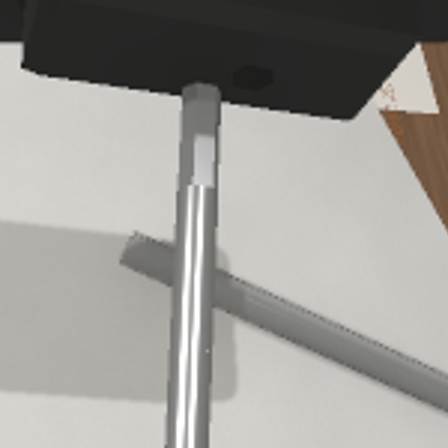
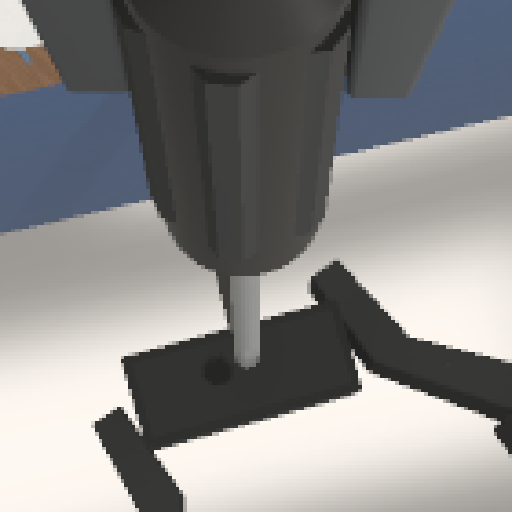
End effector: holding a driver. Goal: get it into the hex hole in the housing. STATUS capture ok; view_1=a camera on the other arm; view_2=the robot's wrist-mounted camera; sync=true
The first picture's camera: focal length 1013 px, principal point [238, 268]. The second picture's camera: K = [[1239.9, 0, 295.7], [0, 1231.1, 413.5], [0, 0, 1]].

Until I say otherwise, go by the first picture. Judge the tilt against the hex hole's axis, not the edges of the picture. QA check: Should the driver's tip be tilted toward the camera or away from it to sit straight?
The tip should be tilted 10° away from the camera.
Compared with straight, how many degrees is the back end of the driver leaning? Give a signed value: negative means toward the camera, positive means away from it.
+10°
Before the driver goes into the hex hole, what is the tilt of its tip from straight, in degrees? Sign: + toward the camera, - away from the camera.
+10°
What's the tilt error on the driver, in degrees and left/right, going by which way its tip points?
4° right
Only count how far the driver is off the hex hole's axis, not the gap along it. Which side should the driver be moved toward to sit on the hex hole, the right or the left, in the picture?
right
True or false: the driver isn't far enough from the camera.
True
